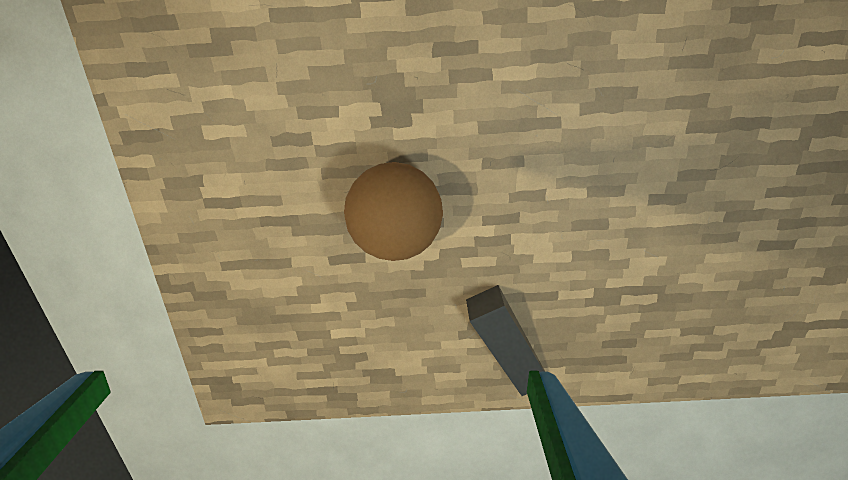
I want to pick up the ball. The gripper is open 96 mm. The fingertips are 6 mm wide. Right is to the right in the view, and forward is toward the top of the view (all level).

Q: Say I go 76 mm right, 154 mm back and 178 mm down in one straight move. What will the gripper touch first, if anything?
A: Nothing
